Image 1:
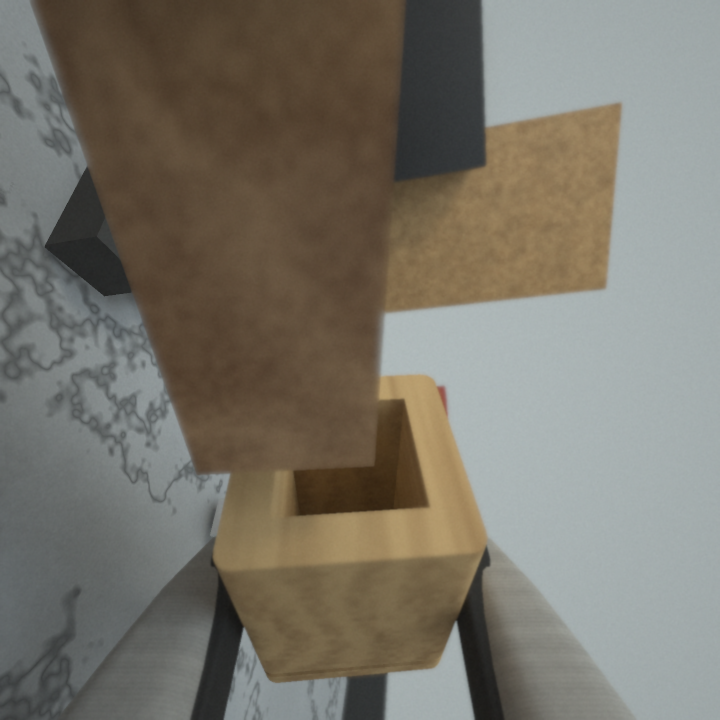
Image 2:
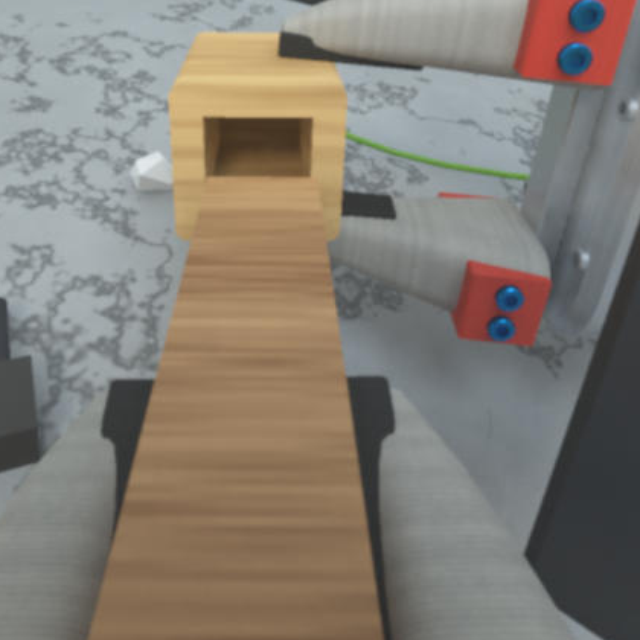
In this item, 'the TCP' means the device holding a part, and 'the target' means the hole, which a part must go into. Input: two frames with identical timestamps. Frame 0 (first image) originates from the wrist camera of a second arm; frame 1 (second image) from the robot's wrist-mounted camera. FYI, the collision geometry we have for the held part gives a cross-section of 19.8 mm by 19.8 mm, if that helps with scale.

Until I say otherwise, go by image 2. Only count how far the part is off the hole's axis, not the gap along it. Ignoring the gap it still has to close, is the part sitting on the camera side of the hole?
No
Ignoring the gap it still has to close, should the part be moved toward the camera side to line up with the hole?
Yes
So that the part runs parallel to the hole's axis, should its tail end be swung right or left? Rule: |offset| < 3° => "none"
none
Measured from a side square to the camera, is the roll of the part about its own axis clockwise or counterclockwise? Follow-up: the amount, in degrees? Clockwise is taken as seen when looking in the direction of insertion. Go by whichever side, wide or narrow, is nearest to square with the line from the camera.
3° counterclockwise
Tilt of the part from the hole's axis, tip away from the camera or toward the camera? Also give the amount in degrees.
1° away
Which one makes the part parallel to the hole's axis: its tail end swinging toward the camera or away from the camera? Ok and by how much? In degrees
1° away
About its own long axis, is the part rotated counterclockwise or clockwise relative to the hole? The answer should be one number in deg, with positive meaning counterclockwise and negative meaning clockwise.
0
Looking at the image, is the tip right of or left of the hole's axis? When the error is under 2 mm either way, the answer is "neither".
neither
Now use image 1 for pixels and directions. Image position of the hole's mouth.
(347, 449)
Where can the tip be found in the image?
(292, 412)
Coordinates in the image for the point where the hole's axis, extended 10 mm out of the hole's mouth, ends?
(346, 401)
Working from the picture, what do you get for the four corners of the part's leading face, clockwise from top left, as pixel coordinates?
(233, 372), (355, 368), (367, 465), (205, 473)
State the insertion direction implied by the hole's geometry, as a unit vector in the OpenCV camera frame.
[-0.01, 0.79, 0.61]
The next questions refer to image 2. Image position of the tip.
(262, 223)
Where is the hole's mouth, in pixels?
(258, 167)
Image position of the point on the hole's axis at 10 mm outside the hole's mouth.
(257, 190)
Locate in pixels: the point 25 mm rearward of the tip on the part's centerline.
(258, 308)
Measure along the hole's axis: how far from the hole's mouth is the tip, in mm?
9.3 mm
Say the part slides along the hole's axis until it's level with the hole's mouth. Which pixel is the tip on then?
(262, 200)
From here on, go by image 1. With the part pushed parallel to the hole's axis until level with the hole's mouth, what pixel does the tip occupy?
(298, 457)
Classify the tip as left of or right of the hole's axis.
Left
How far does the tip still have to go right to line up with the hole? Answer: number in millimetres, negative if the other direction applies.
+7.3
